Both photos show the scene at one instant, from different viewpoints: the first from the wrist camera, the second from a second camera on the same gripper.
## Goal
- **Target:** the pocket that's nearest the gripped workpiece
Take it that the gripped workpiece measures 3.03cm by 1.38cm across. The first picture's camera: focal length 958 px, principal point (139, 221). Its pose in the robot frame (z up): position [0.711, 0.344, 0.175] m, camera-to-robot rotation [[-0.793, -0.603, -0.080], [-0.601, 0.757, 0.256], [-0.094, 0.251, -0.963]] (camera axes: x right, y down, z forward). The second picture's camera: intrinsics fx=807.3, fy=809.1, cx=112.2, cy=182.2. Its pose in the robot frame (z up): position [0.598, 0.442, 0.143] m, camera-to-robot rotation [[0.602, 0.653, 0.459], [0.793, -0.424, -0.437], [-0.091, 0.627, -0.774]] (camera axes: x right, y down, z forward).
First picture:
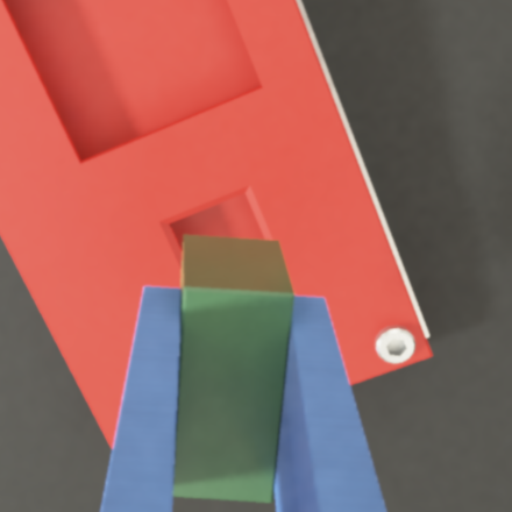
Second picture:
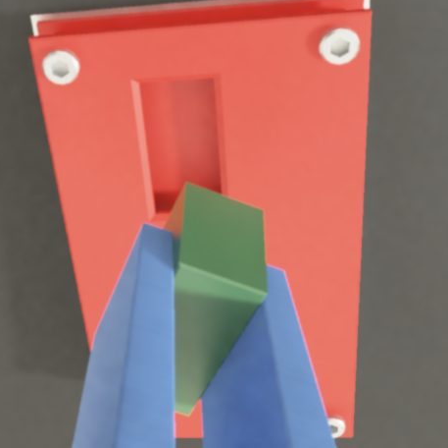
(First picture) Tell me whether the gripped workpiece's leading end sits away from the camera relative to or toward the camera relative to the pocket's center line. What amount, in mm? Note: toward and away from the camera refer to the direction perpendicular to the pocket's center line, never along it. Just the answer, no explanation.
4.7 mm toward
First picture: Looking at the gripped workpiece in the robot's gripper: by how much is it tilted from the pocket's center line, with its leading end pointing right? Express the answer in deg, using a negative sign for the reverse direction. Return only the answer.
-0.8
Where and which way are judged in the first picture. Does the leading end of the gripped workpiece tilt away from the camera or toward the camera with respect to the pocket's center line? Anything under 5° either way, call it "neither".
neither
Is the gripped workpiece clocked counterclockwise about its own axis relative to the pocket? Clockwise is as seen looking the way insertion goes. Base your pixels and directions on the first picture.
no
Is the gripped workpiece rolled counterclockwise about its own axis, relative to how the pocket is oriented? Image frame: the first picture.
no
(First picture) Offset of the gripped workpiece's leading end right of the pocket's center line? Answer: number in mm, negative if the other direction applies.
-3.4
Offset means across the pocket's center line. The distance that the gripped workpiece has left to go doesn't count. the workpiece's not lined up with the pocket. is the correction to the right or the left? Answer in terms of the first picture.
to the right
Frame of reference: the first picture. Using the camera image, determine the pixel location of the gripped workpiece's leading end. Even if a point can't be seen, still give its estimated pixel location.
(223, 332)
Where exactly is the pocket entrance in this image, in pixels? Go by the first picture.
(240, 285)
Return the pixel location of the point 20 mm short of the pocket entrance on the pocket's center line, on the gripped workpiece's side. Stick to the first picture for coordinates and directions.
(246, 336)
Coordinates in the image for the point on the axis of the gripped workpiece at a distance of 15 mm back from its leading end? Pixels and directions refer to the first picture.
(228, 378)
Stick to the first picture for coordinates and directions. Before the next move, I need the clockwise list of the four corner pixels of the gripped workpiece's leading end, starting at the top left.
(183, 233), (278, 239), (261, 424), (171, 418)
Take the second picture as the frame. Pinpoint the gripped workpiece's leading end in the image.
(190, 258)
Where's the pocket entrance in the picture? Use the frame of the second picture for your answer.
(182, 152)
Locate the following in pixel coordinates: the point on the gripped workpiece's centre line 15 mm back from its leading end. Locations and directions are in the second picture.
(186, 319)
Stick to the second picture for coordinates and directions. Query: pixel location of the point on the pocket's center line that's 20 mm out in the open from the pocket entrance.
(179, 209)
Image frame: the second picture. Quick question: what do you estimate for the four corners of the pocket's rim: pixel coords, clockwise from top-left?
(138, 84), (214, 79), (223, 213), (154, 216)
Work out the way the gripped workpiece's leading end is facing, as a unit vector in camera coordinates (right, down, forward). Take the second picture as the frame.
[0.12, -0.57, 0.81]
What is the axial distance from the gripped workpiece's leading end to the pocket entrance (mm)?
27.3
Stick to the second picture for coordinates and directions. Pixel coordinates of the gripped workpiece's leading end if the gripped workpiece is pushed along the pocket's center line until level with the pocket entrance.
(193, 174)
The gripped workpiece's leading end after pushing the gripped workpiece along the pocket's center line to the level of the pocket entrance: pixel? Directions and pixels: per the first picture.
(219, 262)
